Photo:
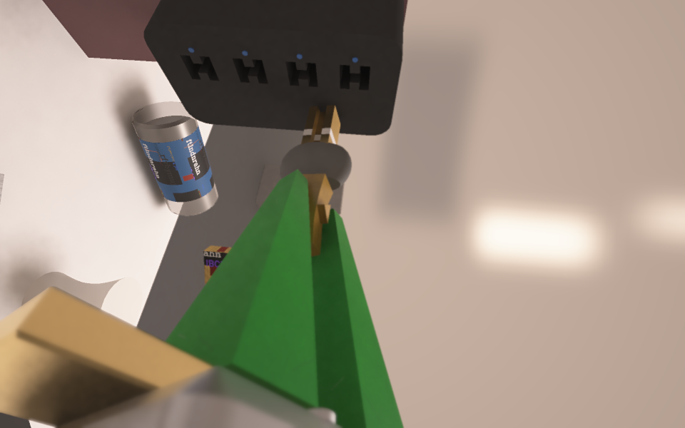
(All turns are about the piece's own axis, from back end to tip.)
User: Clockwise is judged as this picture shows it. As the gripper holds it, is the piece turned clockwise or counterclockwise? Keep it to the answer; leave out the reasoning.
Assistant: clockwise

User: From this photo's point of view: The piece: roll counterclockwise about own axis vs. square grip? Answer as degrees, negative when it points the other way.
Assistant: -25

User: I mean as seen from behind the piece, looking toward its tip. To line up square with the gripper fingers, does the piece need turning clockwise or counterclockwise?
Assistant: counterclockwise
